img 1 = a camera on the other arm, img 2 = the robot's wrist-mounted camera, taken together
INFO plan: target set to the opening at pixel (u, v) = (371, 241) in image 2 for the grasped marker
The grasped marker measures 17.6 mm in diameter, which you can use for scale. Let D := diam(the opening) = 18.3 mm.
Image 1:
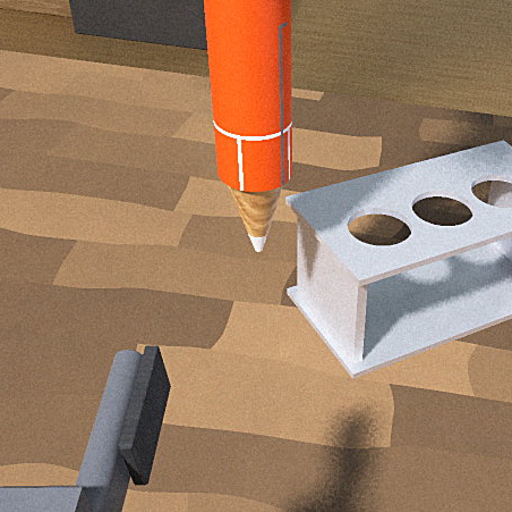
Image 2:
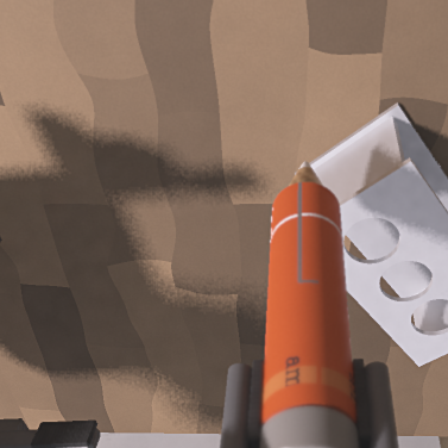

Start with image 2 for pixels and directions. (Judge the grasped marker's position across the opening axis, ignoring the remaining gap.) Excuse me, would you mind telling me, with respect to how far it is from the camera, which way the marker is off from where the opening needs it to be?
Too near the camera
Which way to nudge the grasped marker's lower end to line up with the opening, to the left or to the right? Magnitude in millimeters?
18.1 mm right
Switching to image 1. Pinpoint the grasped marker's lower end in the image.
[258, 249]
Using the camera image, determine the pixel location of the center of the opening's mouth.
[379, 226]
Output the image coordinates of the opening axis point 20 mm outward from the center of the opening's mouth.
[384, 163]
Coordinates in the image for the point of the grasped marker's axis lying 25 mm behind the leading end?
[255, 164]
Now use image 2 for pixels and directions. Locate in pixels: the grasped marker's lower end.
[305, 164]
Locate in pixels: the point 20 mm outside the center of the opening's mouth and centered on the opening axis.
[377, 282]
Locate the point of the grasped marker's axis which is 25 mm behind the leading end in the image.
[306, 216]
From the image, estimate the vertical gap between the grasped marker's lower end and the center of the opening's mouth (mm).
3.2
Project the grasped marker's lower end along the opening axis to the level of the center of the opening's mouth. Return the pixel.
[305, 158]
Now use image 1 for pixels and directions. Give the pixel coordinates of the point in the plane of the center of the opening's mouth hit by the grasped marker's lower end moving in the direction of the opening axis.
[259, 259]
